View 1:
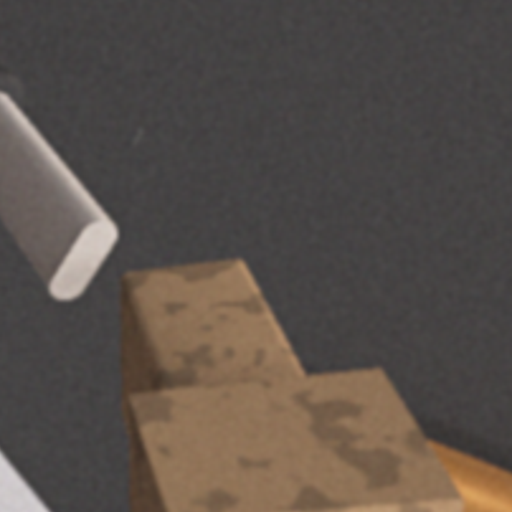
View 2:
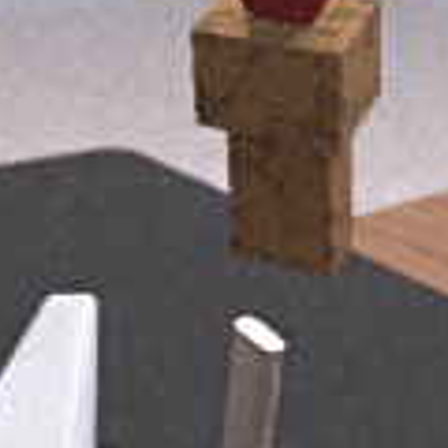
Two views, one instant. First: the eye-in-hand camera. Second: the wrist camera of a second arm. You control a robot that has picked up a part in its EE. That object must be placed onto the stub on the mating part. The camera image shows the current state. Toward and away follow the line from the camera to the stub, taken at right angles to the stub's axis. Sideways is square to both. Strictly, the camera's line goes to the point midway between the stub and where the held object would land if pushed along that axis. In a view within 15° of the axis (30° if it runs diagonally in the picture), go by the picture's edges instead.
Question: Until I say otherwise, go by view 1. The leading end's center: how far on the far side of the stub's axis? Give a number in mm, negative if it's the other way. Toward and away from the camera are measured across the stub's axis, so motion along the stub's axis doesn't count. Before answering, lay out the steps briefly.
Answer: View 1: leading end at [179, 339], stub at [83, 260]
View 2: leading end at [292, 247], stub at [259, 334]
Let g be the gap along the axis, d the offset away from view 1's camera, and s the offset to the right in view 1
s ≈ 2.3 mm
In view 1 it looks 10.0 mm out along the axis: 0.6 g + 0.8 d - 0.01 s = 10.0
In view 2 it looks 11.9 mm out along the axis: 0.87 g + 0.11 d + 0.49 s = 11.9
Solving: g = 11.9 mm, d = 3.6 mm
Answer: +3.6
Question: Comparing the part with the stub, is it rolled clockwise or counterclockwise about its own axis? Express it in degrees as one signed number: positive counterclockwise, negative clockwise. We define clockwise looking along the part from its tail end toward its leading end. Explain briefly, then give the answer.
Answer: Across its leading end, its midline runs from [120, 346] to [239, 333]
Matched to the stub, that would run from [129, 319] to [228, 360]
So it's rolled about 33° counterclockwise
Answer: +33
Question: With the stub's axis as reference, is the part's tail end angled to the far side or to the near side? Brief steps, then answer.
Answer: If it were straight, the part would be seen about 42° from end-on
It's seen about 33° from end-on
Its tail end leans 42 - 33 = 9° to the near side, so its leading end points to the far side
Answer: near side
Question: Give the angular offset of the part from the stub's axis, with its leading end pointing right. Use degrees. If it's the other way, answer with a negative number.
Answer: +8
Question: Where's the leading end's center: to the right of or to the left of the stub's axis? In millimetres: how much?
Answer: right, 2.3 mm
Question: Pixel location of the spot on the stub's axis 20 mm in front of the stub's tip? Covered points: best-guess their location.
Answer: [176, 384]
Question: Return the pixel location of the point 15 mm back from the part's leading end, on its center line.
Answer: [222, 443]
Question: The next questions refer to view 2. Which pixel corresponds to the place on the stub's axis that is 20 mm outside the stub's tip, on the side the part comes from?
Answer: [276, 199]
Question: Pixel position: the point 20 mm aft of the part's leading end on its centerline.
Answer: [289, 120]
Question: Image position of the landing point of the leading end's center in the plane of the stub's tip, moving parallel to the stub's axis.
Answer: [282, 326]
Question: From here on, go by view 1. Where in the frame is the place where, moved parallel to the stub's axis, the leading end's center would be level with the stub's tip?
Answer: [123, 269]
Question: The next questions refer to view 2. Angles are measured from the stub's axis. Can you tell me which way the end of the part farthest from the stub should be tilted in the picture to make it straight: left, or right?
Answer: Right
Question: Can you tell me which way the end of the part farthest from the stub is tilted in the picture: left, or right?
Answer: Left
